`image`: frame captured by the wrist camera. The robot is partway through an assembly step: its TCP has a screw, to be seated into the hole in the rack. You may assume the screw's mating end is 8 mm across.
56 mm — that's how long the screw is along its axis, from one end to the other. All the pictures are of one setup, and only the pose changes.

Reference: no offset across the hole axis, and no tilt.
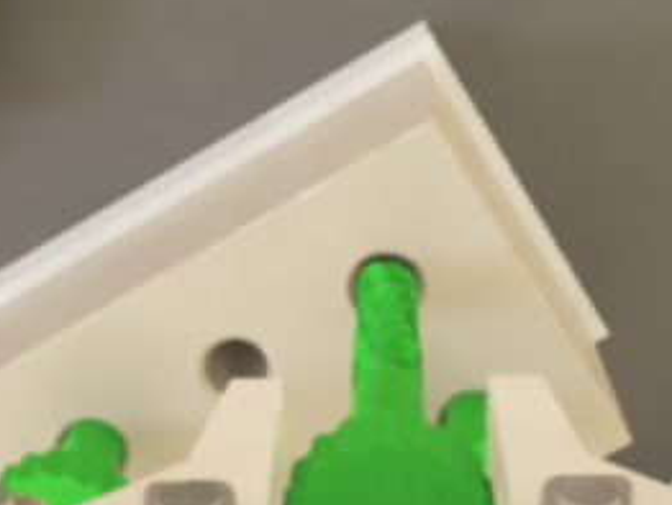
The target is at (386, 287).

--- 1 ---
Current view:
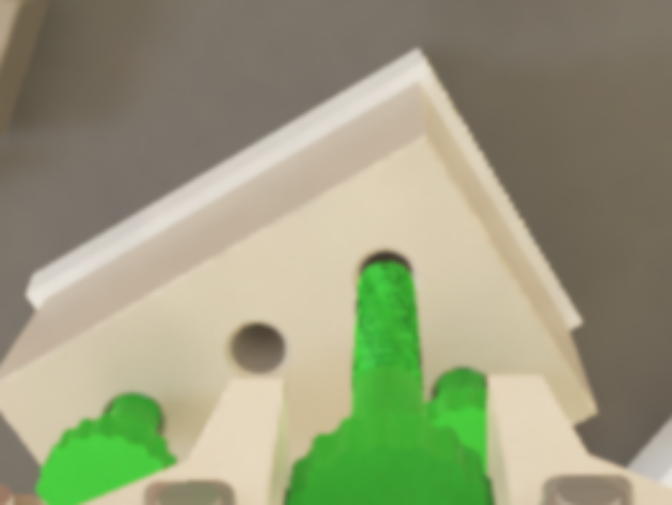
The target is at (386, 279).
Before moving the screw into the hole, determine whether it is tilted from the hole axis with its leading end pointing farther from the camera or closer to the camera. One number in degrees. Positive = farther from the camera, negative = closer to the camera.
0

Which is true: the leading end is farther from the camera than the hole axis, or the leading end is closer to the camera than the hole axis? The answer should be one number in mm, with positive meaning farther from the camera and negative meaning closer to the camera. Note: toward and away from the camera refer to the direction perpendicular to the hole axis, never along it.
-9.3
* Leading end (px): (386, 289)
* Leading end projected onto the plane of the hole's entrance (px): (385, 221)
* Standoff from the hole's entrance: 25.9 mm

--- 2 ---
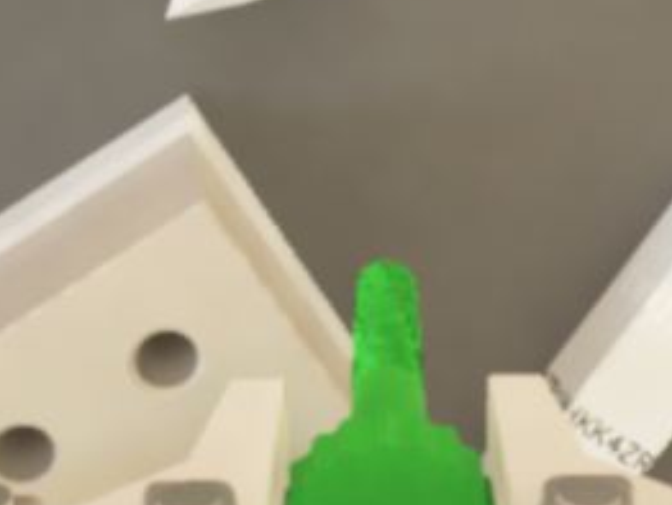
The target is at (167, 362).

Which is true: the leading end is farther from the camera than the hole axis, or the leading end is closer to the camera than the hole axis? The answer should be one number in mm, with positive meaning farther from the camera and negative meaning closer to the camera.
-5.6
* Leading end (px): (386, 287)
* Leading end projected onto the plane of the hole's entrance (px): (369, 258)
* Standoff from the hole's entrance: 10.8 mm

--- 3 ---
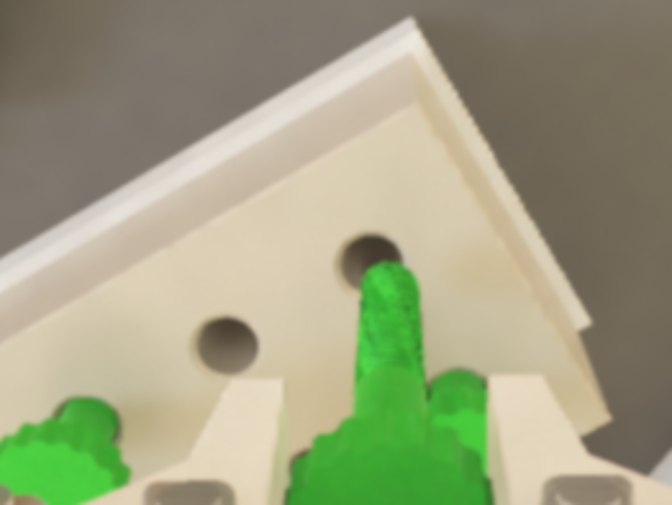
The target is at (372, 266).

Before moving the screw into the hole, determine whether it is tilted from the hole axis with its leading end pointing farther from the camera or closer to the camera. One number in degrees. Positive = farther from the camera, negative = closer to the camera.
-1

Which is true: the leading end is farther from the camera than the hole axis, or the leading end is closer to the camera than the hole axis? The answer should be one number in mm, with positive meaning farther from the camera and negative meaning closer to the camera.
0.8
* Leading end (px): (390, 289)
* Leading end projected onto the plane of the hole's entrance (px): (389, 272)
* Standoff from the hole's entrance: 6.0 mm

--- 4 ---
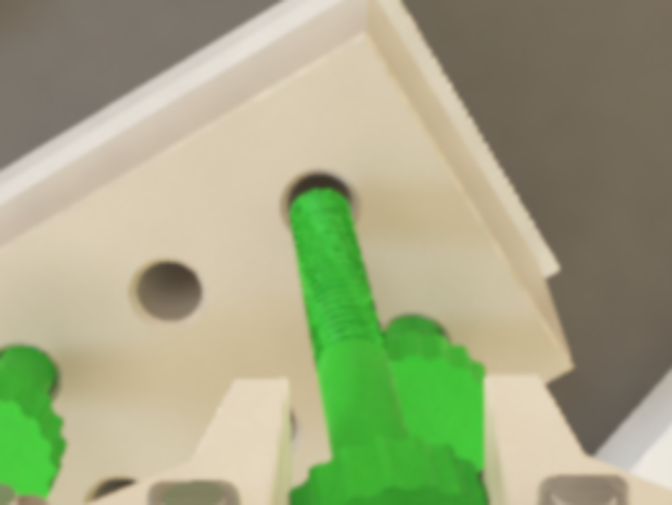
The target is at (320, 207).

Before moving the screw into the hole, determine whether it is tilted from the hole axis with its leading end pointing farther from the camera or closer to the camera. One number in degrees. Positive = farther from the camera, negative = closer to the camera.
-12

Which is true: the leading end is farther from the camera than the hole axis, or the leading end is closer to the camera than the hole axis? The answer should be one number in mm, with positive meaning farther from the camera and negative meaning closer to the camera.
0.3
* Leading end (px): (319, 214)
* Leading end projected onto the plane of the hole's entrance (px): (320, 209)
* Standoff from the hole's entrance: 1.7 mm

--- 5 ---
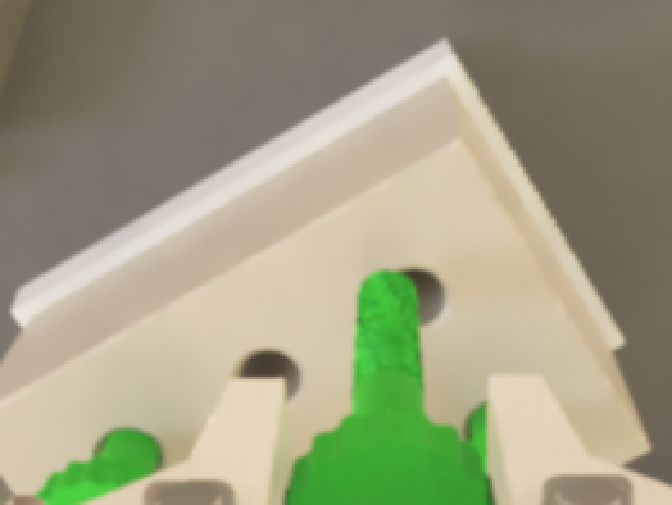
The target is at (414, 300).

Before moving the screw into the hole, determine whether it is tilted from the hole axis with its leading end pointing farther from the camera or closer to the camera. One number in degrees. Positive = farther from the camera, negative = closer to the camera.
2

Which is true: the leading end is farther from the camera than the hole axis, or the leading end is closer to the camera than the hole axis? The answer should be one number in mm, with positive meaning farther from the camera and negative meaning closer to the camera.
-2.9
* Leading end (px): (386, 296)
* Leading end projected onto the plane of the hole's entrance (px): (386, 281)
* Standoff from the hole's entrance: 4.9 mm

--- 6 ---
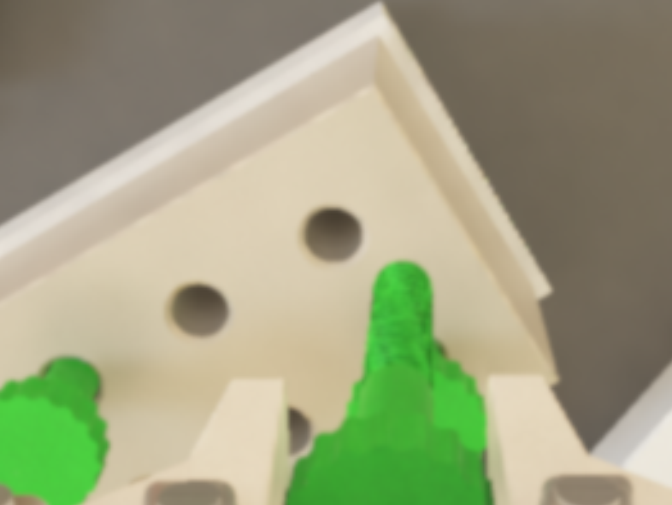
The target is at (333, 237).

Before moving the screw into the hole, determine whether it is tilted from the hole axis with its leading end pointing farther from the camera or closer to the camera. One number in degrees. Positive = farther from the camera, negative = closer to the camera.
0

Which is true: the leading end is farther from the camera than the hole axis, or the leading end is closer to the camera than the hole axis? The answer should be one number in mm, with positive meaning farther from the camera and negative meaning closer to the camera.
-0.8
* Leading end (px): (402, 287)
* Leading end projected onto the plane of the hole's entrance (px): (402, 237)
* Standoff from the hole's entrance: 18.1 mm

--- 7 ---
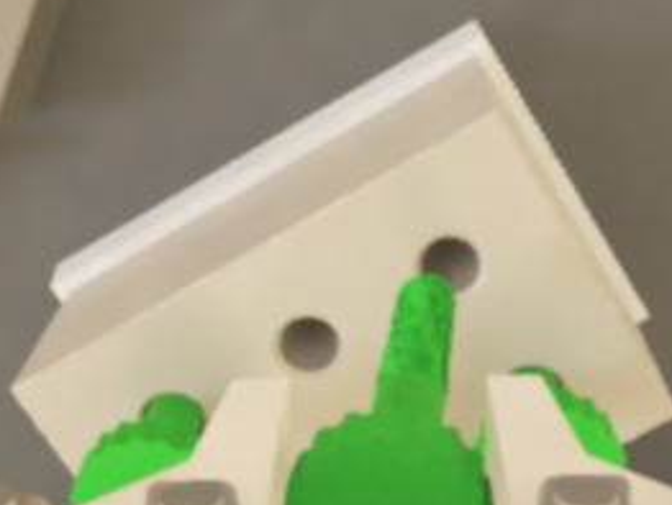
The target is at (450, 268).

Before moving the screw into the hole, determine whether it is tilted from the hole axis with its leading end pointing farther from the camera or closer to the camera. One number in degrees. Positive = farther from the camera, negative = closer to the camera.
3

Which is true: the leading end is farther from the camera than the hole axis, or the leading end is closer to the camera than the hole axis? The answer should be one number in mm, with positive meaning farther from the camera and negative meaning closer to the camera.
-0.5
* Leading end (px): (426, 301)
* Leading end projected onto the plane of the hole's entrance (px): (423, 268)
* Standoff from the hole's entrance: 11.3 mm
